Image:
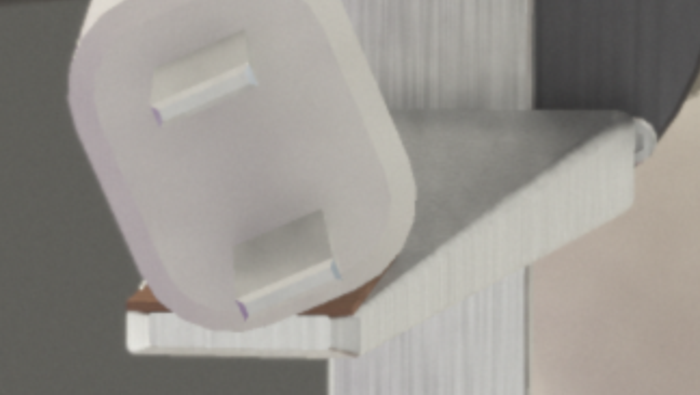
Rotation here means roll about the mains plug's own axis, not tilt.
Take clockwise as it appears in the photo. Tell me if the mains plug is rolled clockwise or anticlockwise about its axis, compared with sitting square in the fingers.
Anticlockwise
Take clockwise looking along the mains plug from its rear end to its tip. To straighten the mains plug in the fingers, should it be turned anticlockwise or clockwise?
Anticlockwise
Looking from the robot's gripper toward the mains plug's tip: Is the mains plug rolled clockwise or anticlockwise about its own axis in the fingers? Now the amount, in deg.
23 degrees clockwise
